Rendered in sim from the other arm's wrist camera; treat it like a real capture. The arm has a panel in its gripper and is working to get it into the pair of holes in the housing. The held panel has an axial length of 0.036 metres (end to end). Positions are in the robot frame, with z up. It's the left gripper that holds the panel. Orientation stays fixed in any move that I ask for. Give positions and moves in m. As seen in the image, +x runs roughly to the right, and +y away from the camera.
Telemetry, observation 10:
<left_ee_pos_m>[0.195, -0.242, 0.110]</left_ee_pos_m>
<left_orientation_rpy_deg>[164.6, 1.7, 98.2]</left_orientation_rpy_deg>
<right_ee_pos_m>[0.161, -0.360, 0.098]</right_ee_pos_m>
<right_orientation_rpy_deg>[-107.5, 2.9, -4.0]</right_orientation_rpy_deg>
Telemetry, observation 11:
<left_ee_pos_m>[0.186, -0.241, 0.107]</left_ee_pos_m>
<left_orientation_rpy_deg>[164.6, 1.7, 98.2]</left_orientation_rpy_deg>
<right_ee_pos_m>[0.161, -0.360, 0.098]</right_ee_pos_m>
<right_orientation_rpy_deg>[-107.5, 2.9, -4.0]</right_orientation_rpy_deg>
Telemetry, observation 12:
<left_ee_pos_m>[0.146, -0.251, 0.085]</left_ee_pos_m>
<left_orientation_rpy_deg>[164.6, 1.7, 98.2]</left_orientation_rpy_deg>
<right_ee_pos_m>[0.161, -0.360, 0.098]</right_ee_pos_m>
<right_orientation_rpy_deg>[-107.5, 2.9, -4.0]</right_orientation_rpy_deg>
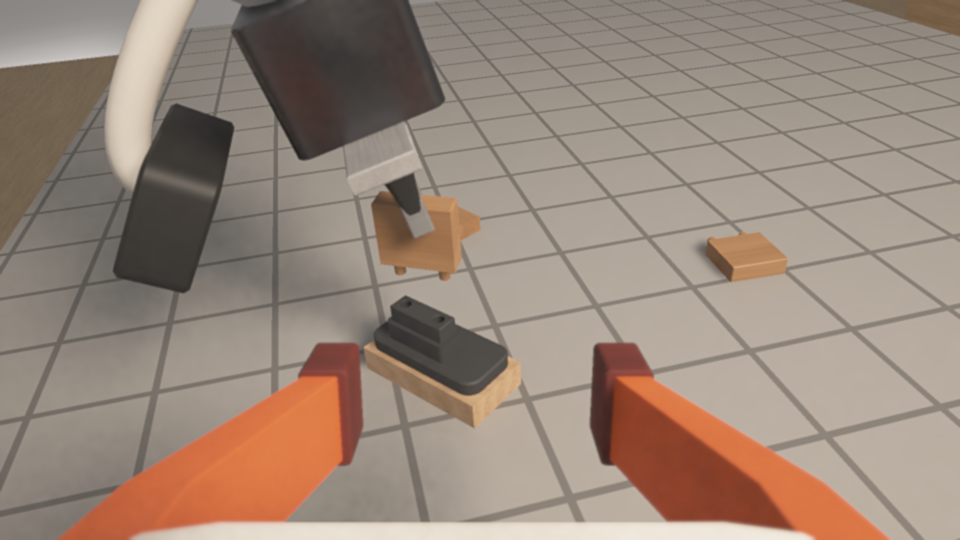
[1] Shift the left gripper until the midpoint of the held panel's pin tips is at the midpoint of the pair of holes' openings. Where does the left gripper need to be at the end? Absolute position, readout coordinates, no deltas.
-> [0.144, -0.248, 0.065]
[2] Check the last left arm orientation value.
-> [164.6, 1.7, 98.2]
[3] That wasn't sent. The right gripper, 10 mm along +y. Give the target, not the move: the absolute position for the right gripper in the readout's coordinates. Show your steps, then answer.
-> Now at [0.161, -0.360, 0.098]
Move by [0.000, 0.010, 0.000]
x: 0.161 + 0.000 = 0.161
y: -0.360 + 0.010 = -0.350
z: 0.098 + 0.000 = 0.098
Answer: [0.161, -0.350, 0.098]
